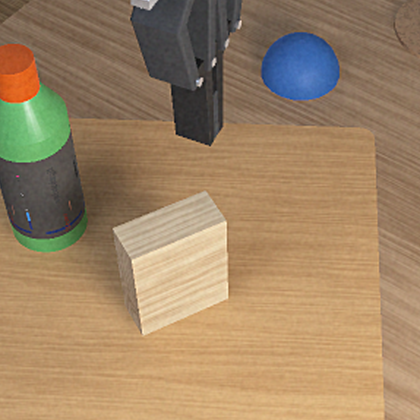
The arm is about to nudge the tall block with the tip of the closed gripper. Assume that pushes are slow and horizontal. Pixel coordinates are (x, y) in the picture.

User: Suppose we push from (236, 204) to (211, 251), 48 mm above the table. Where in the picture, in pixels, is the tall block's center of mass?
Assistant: (173, 265)

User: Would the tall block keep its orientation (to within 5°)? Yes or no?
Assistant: No
